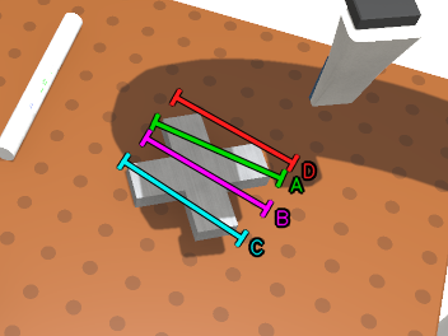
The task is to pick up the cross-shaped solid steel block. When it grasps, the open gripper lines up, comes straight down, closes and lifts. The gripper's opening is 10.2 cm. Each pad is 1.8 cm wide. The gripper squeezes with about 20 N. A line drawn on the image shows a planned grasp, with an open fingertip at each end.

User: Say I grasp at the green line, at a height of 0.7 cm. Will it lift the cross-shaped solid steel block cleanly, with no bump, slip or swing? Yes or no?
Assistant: Yes
